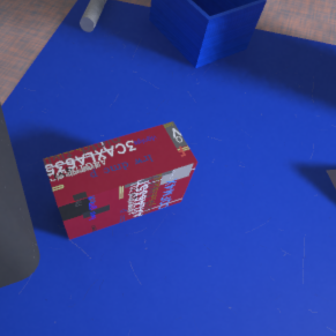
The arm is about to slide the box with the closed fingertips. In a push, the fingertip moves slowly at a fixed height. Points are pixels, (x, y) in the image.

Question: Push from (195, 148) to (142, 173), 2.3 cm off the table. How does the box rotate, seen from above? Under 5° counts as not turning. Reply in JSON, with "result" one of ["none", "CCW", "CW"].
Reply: {"result": "none"}
